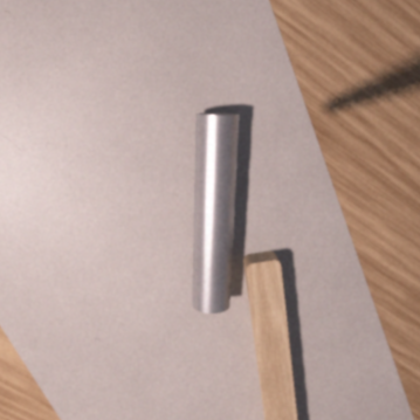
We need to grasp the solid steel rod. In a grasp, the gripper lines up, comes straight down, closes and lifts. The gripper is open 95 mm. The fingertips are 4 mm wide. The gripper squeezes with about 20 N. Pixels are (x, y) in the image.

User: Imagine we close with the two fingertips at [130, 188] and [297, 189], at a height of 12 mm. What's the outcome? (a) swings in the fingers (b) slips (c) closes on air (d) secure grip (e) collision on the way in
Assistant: d
